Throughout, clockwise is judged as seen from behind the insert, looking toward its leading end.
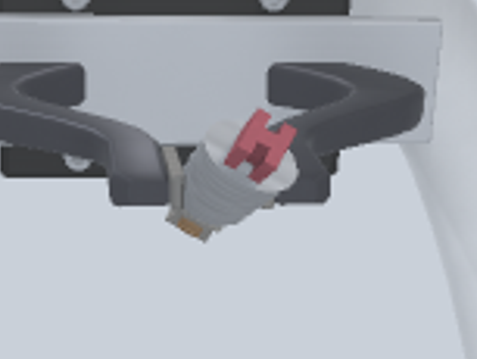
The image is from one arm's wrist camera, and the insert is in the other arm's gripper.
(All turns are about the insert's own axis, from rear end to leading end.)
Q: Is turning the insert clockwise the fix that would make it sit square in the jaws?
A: Yes
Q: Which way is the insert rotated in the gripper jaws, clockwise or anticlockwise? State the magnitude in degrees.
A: Anticlockwise, 30°
